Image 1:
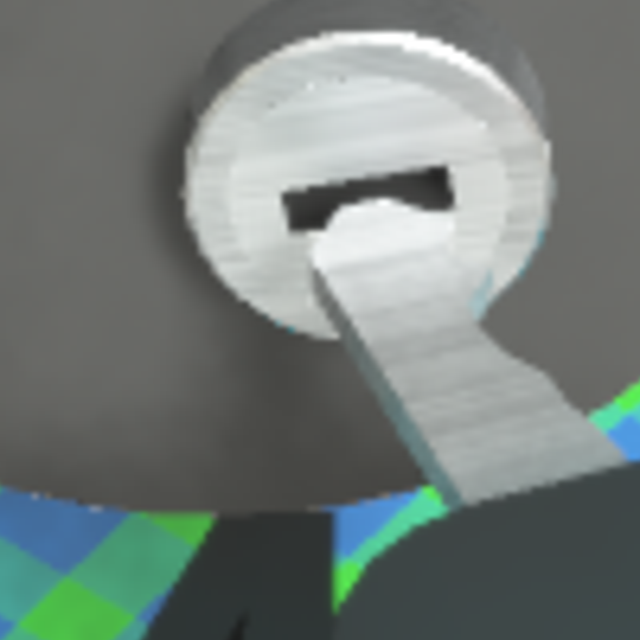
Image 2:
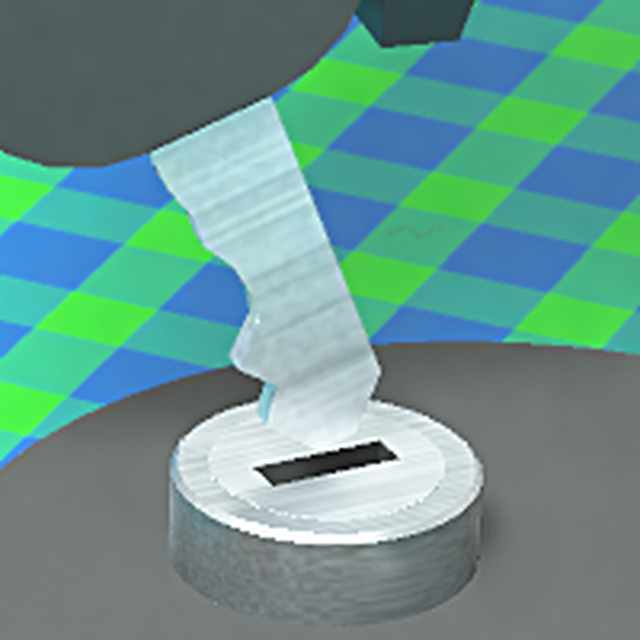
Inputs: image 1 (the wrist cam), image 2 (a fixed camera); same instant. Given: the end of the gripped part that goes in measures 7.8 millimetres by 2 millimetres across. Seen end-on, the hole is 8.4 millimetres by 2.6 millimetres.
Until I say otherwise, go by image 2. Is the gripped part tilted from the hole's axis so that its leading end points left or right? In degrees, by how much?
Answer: Right, 21°
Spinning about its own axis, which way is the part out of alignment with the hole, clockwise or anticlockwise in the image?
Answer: It's out clockwise.
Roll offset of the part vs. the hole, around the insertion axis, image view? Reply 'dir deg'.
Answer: cw 11
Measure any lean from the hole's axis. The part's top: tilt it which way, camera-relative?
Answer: Away from the camera.
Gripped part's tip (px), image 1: (363, 220)
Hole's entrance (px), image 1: (368, 199)
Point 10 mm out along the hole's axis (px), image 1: (367, 318)
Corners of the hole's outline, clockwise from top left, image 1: (279, 190), (447, 163), (456, 207), (290, 234)
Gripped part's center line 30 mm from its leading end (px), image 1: (631, 621)
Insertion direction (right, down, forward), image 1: [0.00, -0.64, 0.77]
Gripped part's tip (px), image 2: (332, 434)
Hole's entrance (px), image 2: (326, 463)
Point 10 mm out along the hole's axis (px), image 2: (332, 309)
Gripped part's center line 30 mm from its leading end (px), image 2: (158, 6)
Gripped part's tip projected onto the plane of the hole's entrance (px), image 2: (330, 463)
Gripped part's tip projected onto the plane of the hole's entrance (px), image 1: (363, 198)
